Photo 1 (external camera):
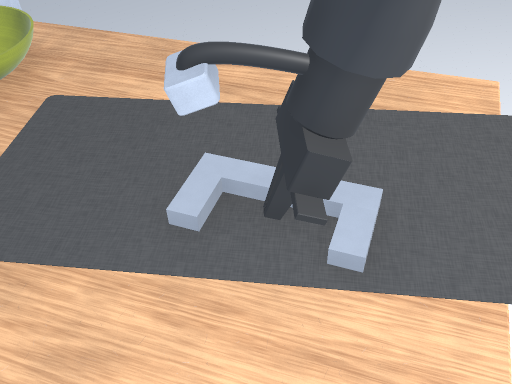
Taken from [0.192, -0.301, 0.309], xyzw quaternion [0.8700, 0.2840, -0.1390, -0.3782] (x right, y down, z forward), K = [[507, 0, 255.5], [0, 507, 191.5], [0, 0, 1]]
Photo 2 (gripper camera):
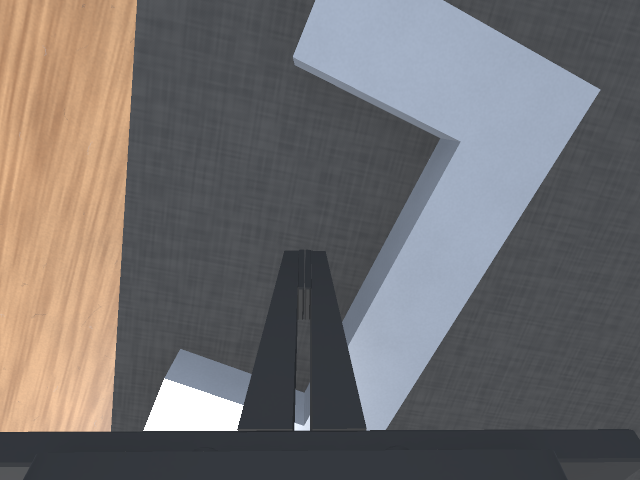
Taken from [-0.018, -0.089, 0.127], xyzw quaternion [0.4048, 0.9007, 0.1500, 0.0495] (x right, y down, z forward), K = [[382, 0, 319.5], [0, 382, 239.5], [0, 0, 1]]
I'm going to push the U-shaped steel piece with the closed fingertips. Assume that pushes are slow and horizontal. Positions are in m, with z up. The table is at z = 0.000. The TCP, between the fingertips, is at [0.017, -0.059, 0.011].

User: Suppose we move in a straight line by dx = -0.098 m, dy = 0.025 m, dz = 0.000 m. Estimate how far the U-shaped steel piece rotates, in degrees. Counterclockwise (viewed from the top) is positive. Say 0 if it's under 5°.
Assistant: -19

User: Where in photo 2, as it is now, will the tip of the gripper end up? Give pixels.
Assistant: [595, 79]

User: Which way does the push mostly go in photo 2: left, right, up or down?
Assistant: right

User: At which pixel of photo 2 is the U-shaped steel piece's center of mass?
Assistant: [365, 287]

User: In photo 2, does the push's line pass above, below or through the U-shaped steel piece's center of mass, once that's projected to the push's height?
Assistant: Above it

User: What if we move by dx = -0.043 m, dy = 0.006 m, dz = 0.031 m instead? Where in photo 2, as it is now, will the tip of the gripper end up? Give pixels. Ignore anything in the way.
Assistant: [447, 202]

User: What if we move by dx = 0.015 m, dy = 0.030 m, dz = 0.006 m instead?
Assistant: [342, 358]

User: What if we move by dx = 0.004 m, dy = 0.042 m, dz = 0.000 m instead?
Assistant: [386, 345]

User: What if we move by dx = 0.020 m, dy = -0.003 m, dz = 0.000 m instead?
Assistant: [258, 300]
